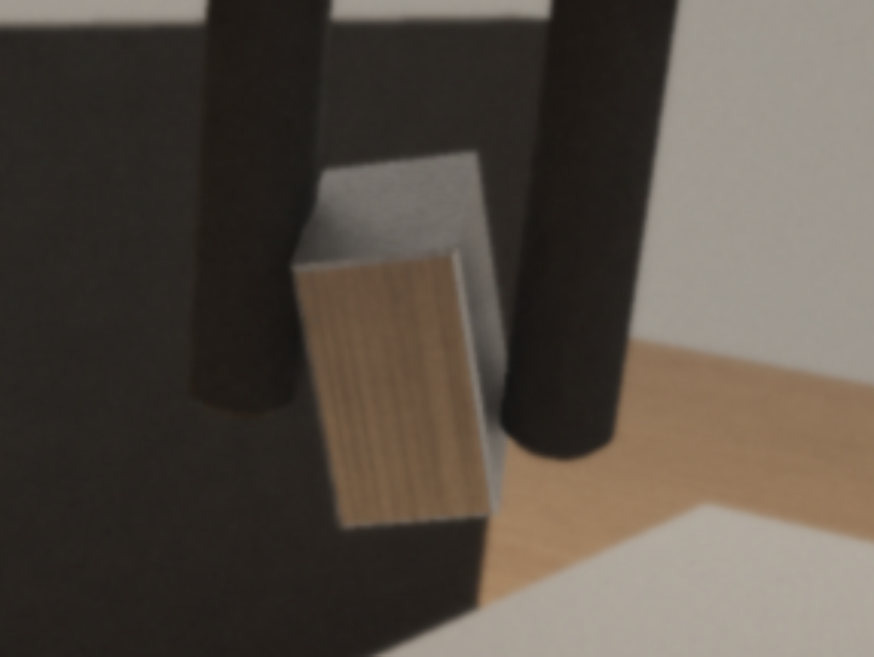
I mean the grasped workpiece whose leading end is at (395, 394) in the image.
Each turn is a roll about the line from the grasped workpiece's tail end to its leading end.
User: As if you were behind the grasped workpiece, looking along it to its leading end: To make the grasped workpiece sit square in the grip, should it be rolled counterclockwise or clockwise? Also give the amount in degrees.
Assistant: Counterclockwise, 14°
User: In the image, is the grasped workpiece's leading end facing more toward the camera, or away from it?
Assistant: Toward
